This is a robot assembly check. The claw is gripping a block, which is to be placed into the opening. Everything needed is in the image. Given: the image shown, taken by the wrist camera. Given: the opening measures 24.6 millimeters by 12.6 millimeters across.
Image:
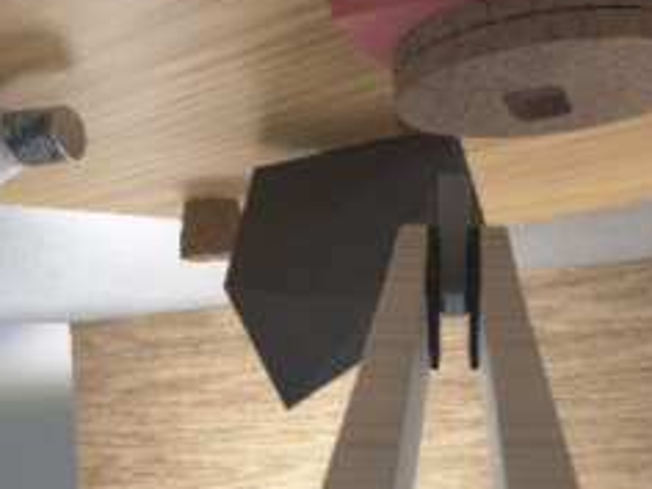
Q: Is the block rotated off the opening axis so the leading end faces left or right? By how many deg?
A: right, 4 deg
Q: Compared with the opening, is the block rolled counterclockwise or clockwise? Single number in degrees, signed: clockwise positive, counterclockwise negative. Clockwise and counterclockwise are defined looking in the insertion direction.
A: 14
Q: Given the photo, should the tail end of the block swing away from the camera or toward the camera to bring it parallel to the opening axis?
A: away
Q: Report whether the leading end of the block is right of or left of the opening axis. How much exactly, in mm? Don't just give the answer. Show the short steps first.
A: Leading end at (454, 189), opening at (538, 104)
Gap along the axis ≈ 15.6 mm
Pushed straight in, it lands at (447, 116)
Its miss has a component of 91.9 px left
Scale that way ≈ 4.77 px/mm
Offset = 91.9 / 4.77 = 19.3 mm
Answer: left, 19.3 mm
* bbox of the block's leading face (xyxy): [443, 172, 463, 204]
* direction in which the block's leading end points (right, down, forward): [-0.01, -0.95, 0.33]
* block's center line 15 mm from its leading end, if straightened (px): (460, 260)
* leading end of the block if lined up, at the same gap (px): (545, 178)
